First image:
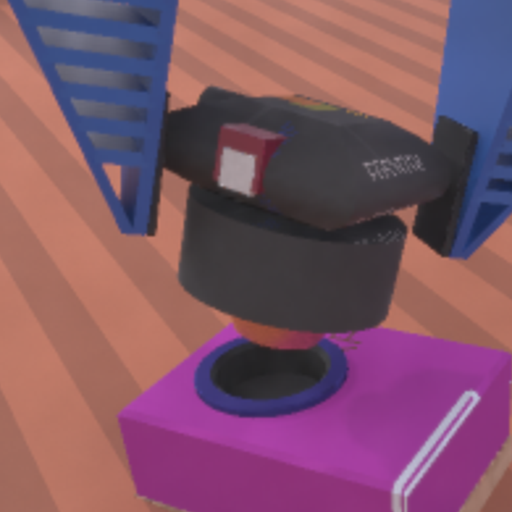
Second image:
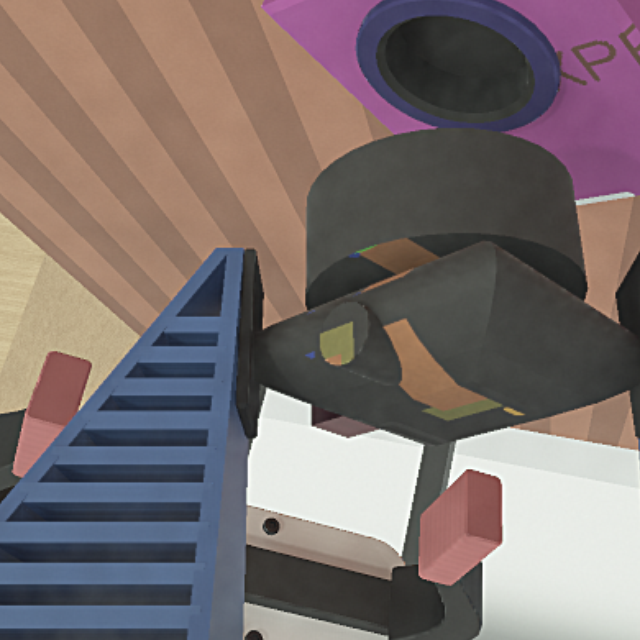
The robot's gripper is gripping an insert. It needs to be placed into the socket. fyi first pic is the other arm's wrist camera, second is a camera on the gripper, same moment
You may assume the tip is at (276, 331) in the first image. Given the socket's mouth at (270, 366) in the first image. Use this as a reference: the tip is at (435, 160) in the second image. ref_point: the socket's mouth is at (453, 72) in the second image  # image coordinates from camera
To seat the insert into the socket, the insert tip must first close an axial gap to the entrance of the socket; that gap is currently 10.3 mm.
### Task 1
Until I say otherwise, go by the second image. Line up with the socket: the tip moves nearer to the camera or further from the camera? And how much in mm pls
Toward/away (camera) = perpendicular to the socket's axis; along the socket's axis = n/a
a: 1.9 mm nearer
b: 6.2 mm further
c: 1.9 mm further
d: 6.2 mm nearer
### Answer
d

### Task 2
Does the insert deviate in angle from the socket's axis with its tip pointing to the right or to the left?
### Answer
left

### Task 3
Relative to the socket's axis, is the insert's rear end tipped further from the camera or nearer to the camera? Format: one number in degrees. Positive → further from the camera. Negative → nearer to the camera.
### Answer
-3

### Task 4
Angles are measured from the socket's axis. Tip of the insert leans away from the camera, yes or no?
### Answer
Yes
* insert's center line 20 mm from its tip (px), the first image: (297, 217)
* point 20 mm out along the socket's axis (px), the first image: (256, 265)
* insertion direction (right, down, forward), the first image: [0.08, 0.82, 0.57]
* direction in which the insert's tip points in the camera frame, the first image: [-0.19, 0.87, 0.45]
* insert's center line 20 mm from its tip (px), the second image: (444, 290)
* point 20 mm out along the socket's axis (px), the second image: (416, 195)
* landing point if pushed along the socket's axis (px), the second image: (453, 101)
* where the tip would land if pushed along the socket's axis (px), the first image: (283, 382)

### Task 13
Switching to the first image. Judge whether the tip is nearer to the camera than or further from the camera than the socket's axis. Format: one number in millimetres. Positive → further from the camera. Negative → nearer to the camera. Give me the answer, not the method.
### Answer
-6.0
